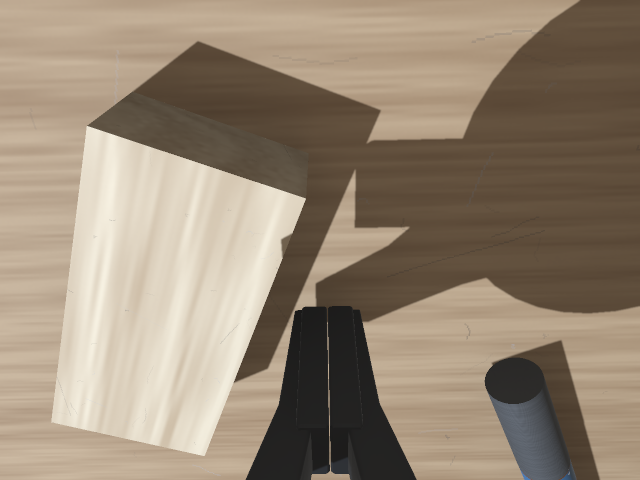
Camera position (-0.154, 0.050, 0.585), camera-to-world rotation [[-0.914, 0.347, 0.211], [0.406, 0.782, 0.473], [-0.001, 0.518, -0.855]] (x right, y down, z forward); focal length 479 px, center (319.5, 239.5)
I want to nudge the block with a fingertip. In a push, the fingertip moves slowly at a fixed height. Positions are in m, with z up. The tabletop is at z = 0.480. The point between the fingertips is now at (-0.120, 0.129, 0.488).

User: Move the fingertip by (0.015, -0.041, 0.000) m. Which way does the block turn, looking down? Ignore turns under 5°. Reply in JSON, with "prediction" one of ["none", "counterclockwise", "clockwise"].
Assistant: {"prediction": "counterclockwise"}

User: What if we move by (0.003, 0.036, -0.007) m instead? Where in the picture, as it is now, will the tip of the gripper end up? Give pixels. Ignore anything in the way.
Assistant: (363, 397)

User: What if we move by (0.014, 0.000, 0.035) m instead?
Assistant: (269, 462)

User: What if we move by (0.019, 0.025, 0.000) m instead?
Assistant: (302, 407)

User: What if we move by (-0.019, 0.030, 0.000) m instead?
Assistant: (429, 381)

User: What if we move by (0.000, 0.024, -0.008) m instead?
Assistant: (358, 366)
